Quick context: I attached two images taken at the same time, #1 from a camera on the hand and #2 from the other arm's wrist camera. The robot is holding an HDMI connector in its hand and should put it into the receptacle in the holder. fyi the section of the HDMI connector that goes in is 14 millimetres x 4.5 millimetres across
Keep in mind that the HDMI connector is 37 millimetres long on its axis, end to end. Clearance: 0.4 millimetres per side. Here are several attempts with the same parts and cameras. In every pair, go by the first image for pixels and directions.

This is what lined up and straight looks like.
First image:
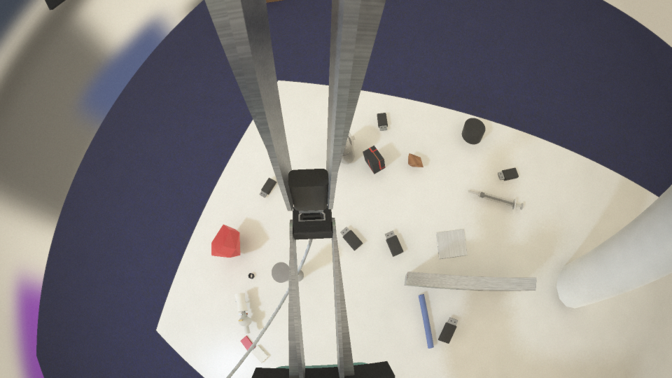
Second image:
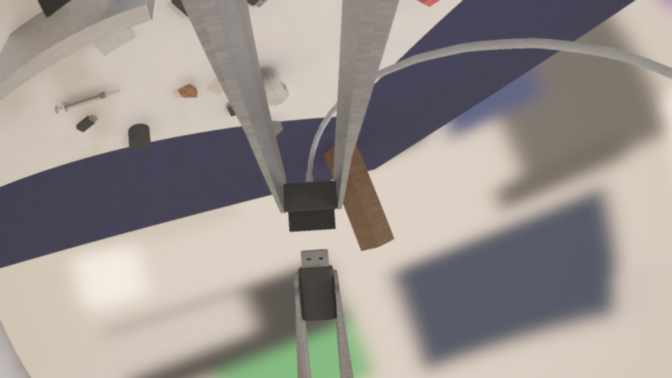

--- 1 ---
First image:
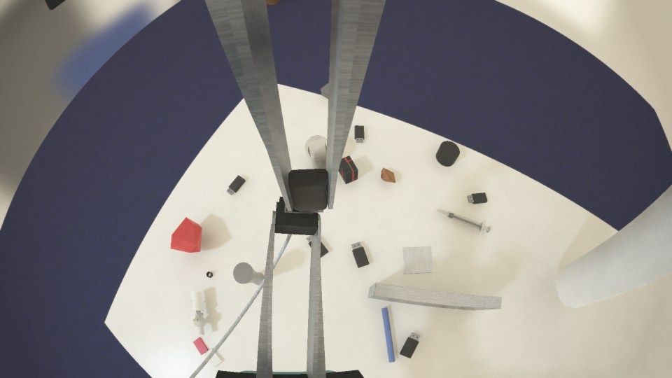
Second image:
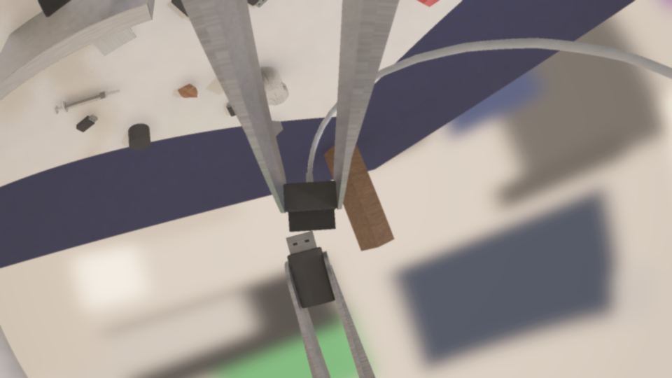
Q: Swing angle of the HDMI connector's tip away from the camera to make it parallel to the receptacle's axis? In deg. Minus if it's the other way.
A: -6

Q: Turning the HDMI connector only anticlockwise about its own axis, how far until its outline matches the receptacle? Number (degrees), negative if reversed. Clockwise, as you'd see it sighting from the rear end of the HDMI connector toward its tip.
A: -2
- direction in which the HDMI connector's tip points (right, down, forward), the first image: [-0.03, 0.44, 0.90]
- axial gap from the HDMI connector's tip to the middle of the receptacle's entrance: 2 mm

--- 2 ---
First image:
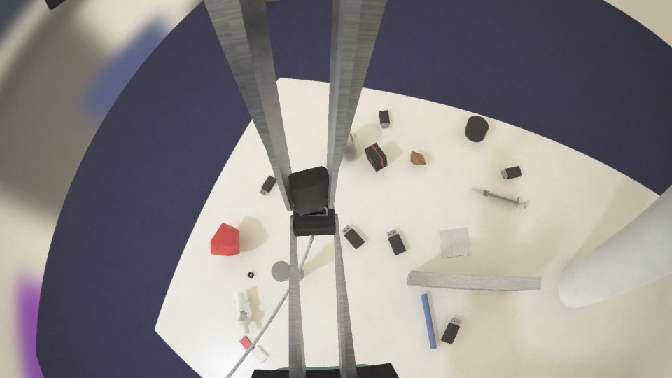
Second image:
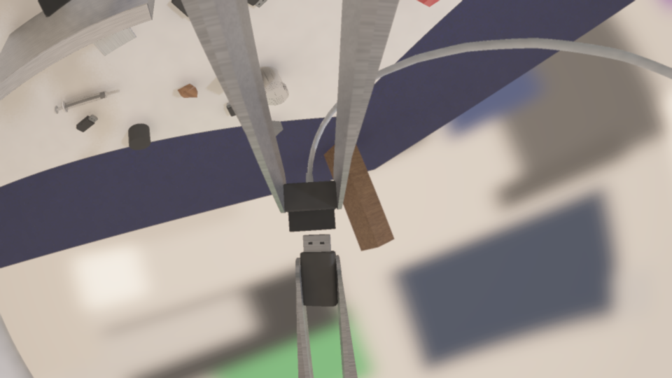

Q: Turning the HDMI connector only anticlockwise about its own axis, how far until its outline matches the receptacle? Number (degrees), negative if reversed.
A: -14
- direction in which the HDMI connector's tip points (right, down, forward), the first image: [-0.05, 0.44, 0.89]
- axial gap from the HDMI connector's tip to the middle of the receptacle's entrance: 2 mm
